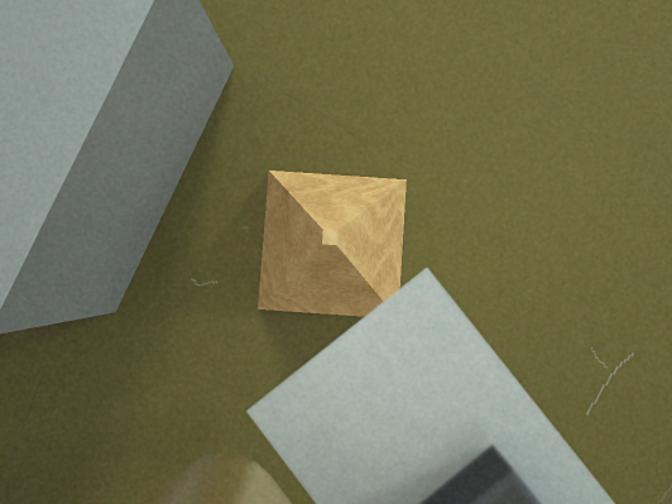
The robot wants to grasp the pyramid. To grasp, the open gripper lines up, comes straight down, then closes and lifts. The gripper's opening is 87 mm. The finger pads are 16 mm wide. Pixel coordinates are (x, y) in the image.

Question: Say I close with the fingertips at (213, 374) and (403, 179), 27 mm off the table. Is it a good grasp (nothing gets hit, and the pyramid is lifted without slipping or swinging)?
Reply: No
